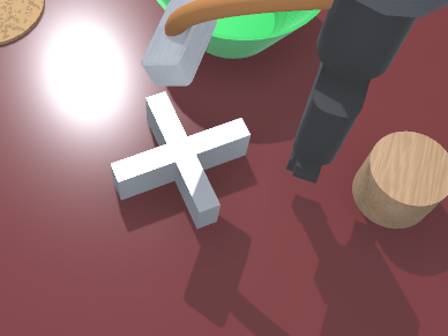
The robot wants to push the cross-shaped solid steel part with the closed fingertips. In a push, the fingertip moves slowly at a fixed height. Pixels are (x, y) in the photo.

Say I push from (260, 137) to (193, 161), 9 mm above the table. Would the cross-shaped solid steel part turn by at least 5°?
No.
